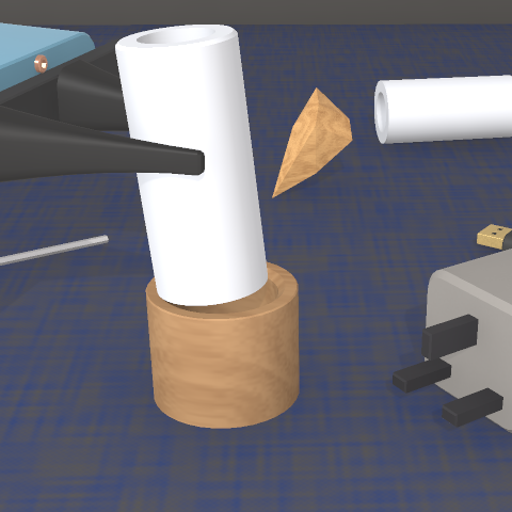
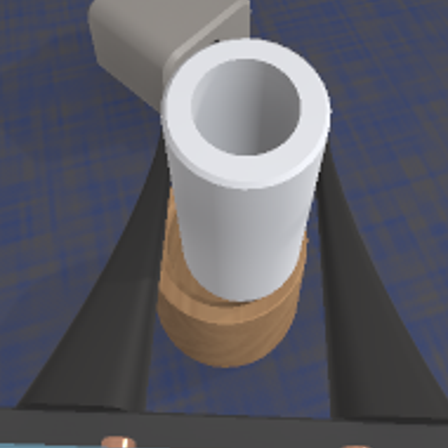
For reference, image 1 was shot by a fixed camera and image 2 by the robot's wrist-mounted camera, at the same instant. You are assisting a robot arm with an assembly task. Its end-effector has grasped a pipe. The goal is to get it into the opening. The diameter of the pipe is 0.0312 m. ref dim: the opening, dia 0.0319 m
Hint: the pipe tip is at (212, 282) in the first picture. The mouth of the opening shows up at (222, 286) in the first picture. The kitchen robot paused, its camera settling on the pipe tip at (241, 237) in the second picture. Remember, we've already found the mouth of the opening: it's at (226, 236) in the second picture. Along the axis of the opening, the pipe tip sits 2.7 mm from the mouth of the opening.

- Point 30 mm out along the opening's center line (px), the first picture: (217, 186)
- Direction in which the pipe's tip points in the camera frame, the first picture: [0.09, 0.90, 0.42]
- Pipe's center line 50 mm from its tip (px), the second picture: (244, 150)
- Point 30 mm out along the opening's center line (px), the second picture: (225, 179)
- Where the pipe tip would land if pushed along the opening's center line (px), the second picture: (241, 241)
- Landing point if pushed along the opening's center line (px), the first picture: (213, 291)
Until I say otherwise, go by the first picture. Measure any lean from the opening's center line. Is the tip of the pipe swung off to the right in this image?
Yes.
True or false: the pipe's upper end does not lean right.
true
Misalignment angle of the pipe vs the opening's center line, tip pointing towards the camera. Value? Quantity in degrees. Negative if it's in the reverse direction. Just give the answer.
+1.9
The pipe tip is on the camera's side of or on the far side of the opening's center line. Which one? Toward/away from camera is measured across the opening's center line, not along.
Camera's side
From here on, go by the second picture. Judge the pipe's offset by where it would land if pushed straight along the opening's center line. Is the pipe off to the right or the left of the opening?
It's off to the right.
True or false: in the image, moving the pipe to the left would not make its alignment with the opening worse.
True
